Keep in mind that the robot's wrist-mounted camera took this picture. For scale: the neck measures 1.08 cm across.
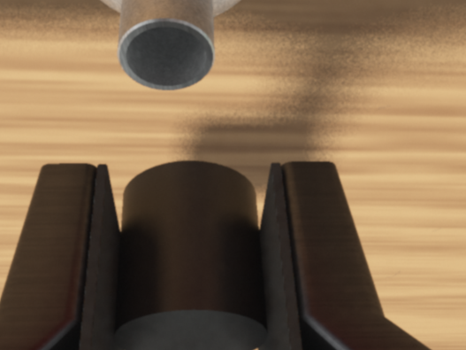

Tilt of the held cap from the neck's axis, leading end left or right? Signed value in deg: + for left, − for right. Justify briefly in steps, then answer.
Leading end at (189, 197)
10 mm back along its center line: (190, 274)
If it were straight, that would be at (190, 273)
The difference has a component of 0.2 px right
At about 9.04 px/mm, that's 0.2 / 9.04 = 0.0 mm
Its back end leans asin(0.0 / 10) = 0° that way
Final answer: 0
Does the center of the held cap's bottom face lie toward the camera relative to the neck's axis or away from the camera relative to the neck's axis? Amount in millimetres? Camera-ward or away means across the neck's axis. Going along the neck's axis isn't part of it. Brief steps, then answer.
Leading end at (189, 197), neck at (166, 58)
Gap along the axis ≈ 9.7 mm
Pushed straight on, it lands at (189, 134)
Its miss has a component of 75.9 px away from the camera
Scale that way ≈ 5.68 px/mm
Offset = 75.9 / 5.68 = 13.4 mm
Final answer: Away, 13.4 mm
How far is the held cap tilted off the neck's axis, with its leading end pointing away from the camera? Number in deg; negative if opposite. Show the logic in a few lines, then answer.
Leading end at (189, 197)
10 mm back along its center line: (190, 274)
If it were straight, that would be at (190, 273)
The difference has a component of 0.6 px away from the camera
At about 4.03 px/mm, that's 0.6 / 4.03 = 0.1 mm
Its back end leans asin(0.1 / 10) = 1° that way, so its leading end points toward the camera
Final answer: -1
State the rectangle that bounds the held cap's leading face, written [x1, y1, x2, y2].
[123, 158, 255, 230]
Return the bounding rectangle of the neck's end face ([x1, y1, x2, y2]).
[117, 19, 215, 91]
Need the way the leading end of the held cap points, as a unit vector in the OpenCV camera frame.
[-0.03, -0.83, 0.56]
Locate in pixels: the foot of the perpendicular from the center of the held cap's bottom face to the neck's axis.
(165, 125)
